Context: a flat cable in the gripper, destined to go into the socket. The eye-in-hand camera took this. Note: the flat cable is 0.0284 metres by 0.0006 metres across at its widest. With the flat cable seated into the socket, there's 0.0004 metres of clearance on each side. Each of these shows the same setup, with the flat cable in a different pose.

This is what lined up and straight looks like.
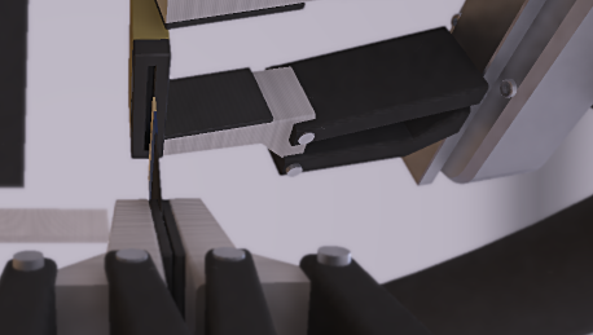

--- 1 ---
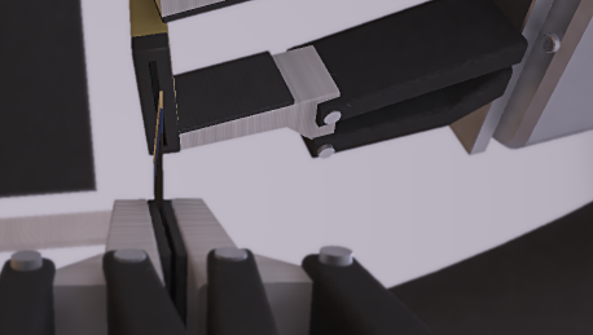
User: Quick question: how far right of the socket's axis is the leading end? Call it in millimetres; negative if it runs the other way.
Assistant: -0.5
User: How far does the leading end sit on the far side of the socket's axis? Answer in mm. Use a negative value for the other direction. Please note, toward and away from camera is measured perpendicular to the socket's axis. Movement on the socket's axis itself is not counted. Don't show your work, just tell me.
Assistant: -3.6
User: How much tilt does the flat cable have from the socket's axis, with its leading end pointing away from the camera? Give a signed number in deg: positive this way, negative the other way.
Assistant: -10
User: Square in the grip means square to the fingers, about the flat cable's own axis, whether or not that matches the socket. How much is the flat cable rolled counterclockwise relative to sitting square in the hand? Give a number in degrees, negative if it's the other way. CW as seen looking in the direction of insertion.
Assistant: 0
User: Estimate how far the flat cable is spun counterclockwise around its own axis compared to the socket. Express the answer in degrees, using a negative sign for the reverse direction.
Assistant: -8
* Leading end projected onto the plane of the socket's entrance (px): (155, 96)

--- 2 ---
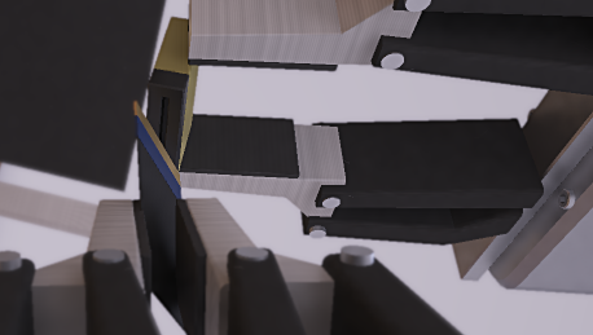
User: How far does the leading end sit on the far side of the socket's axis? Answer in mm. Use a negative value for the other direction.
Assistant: -4.7
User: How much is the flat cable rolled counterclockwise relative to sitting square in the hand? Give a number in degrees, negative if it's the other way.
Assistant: 23
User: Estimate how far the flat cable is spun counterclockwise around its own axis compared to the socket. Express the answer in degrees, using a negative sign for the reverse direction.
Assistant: 23
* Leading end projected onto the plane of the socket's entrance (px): (162, 127)
